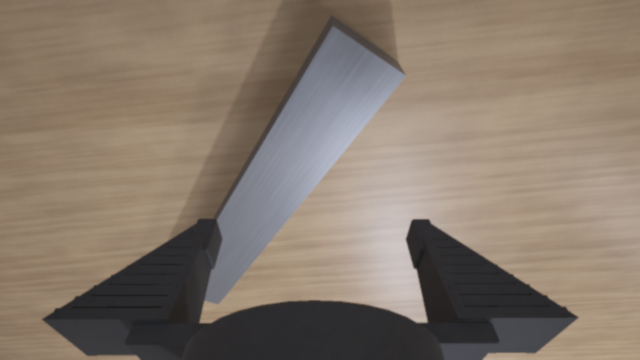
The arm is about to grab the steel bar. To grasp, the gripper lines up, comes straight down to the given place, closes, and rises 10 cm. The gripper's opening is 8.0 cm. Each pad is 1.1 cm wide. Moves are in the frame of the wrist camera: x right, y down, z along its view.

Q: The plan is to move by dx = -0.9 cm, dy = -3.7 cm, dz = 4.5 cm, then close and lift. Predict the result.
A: It slips out of the fingers as they lift.

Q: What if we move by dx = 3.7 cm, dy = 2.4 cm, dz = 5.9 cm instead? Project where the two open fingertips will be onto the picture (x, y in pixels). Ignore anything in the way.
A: [310, 252] and [440, 252]

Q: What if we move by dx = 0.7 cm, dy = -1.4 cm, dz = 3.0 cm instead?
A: [252, 192] and [405, 193]

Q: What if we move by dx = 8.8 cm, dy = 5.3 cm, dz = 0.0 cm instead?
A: [427, 354] and [613, 353]

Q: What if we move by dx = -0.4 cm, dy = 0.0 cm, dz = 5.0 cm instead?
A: [240, 215] and [376, 215]

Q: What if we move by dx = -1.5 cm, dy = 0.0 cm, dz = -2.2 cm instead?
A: [155, 239] and [382, 239]

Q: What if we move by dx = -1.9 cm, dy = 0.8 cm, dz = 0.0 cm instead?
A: [175, 248] and [363, 248]

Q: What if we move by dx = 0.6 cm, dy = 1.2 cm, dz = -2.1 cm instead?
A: [218, 271] and [441, 271]

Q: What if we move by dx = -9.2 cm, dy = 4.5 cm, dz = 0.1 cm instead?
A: [5, 333] and [194, 333]
